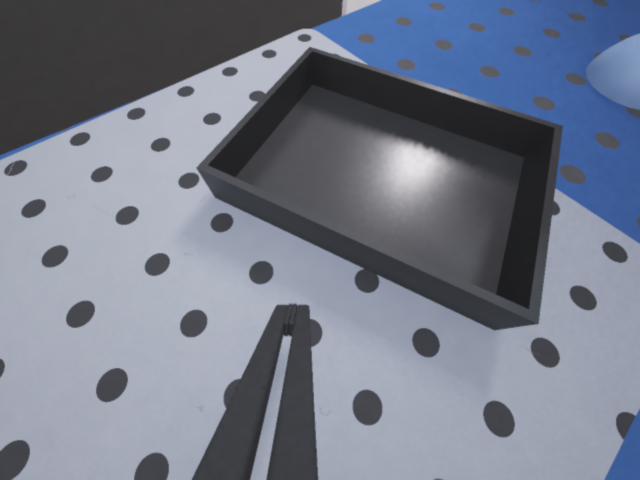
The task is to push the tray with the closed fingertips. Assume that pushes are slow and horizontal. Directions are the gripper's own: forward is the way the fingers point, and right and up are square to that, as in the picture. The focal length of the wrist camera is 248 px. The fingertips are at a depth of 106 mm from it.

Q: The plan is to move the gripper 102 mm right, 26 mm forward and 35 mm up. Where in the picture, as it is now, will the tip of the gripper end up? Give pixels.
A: (497, 222)

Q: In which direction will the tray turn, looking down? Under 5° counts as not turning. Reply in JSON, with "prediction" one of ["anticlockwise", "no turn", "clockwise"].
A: {"prediction": "anticlockwise"}
